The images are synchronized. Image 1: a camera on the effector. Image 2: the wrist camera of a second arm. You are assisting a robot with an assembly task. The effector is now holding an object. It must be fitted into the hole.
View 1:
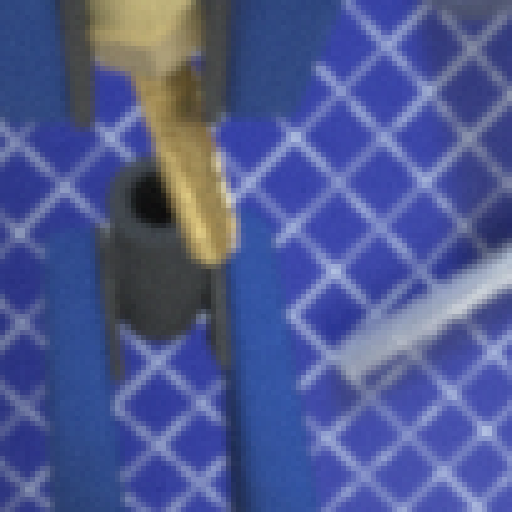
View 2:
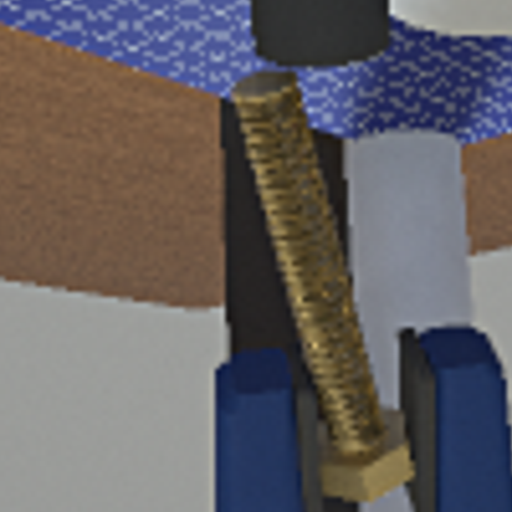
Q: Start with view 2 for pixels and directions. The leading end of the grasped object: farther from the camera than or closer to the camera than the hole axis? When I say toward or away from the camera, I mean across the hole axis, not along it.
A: closer
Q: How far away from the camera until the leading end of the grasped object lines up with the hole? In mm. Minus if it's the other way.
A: 6
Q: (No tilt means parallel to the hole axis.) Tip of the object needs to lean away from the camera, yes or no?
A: Yes
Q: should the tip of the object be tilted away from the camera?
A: yes
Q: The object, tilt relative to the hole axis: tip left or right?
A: left
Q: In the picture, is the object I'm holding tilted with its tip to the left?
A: Yes
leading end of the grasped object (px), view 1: (212, 240)
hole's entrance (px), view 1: (159, 198)
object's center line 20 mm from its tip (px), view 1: (184, 146)
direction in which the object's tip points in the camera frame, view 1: [0.21, 0.37, 0.90]
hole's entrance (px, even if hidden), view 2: (322, 49)
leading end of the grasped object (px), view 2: (263, 81)
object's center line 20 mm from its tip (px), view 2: (316, 278)
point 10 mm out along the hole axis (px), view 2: (328, 153)
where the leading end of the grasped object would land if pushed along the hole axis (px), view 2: (263, 74)
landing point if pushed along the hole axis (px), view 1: (212, 242)
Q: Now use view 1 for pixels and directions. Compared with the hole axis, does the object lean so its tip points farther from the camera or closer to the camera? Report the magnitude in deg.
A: 2.4° closer
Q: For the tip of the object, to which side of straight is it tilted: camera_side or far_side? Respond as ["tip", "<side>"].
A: ["tip", "camera_side"]
